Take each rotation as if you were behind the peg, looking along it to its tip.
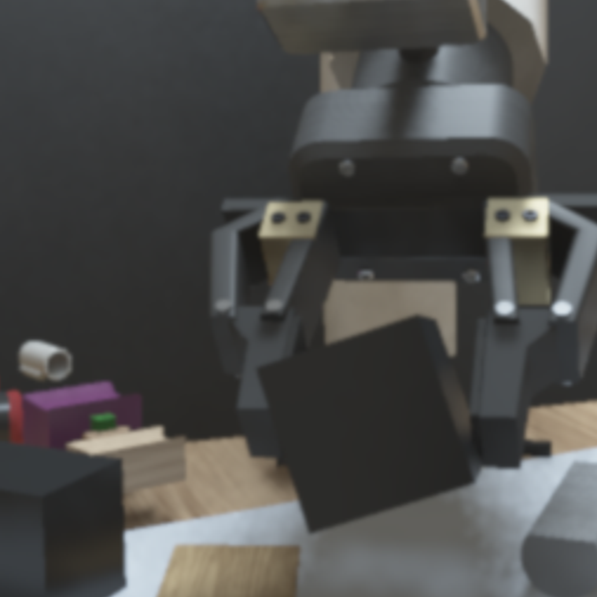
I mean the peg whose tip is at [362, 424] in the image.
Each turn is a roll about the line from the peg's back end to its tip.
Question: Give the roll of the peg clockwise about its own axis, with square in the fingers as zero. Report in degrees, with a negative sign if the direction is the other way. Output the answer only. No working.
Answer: +19
